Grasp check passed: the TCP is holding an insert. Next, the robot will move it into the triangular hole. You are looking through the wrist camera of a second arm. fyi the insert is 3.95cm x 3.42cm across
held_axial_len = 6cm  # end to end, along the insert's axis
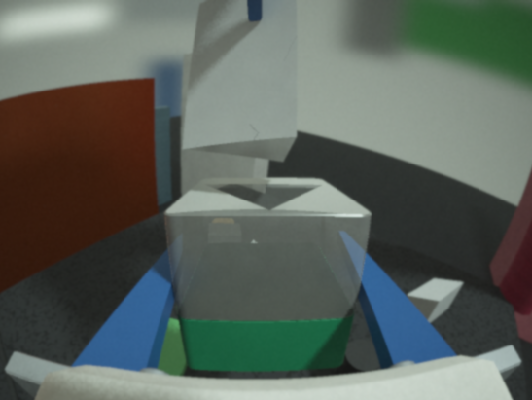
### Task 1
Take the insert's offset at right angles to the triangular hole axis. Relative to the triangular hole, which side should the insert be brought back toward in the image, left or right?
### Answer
Right

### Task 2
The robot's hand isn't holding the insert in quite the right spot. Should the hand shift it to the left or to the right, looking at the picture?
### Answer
It should shift it to the right.

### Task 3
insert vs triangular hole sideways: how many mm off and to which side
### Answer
4.2 mm, left

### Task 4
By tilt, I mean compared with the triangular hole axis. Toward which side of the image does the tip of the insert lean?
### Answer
Left

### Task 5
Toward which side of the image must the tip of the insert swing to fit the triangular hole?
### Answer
Right

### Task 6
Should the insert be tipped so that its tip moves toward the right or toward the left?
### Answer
Its tip should move toward the right.

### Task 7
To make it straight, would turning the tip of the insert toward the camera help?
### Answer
No

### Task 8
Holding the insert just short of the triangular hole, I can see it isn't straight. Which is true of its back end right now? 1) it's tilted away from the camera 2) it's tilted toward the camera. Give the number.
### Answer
1

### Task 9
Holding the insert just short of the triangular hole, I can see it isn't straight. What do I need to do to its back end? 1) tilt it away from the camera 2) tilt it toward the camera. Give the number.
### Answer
2
